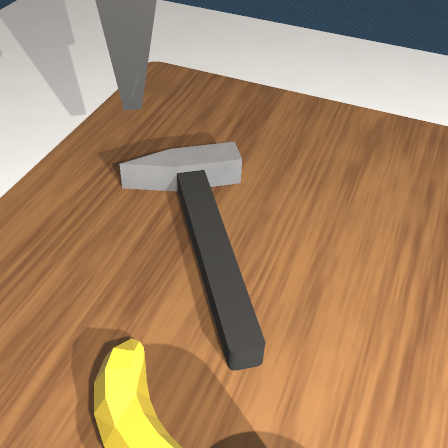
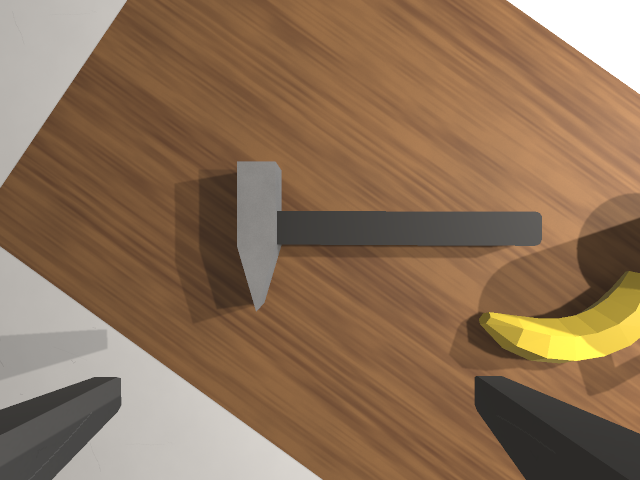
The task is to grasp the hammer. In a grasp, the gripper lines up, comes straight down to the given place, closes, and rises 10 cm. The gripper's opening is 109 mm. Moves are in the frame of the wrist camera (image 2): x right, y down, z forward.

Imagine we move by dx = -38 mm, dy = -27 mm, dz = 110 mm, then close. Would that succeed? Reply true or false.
false

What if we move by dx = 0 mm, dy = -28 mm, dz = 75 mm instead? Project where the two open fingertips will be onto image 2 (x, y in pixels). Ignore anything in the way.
[212, 273] and [402, 271]

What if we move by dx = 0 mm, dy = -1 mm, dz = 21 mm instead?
[159, 358] and [443, 357]
